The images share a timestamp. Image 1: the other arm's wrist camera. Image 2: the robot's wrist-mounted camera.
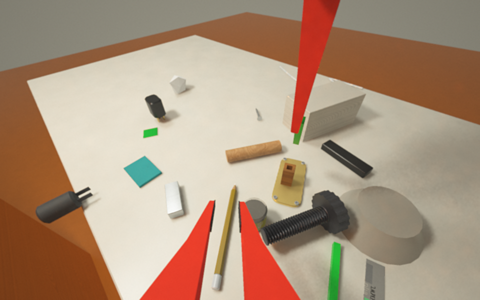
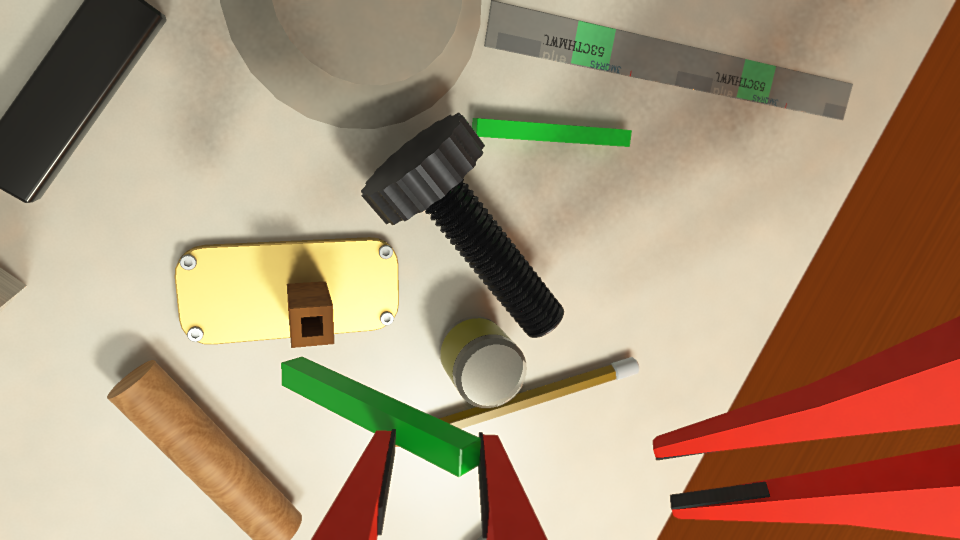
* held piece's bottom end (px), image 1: x=296, y=141
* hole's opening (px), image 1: x=289, y=167
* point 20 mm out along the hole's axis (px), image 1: x=291, y=157
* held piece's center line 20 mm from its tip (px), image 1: x=297, y=136
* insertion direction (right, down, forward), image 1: [0.03, 0.71, 0.70]
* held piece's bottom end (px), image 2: x=291, y=370
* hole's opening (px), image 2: x=312, y=326
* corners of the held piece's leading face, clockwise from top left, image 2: x=280, y=362, x=301, y=356, x=301, y=378, x=280, y=385
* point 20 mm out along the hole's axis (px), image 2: x=315, y=346
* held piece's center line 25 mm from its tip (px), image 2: x=344, y=396
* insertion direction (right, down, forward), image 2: [-0.30, -0.25, 0.92]
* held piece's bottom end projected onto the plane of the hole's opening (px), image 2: x=287, y=325
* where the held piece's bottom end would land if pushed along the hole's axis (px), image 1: x=291, y=163

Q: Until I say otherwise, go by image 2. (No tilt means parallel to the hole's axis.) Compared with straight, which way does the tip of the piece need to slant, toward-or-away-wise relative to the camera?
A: Away from the camera

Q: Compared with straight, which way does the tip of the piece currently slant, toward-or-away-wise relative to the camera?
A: Toward the camera

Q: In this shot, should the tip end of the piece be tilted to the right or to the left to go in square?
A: It should be tilted to the right.

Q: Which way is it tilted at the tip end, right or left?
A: left

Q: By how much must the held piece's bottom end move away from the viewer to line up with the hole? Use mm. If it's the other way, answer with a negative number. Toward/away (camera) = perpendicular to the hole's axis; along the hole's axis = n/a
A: 1.8

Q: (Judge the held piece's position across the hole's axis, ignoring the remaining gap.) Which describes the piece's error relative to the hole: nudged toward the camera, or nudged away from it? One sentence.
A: It's nudged toward the camera.

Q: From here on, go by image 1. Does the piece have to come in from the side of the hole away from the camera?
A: Yes

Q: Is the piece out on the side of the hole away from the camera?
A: Yes
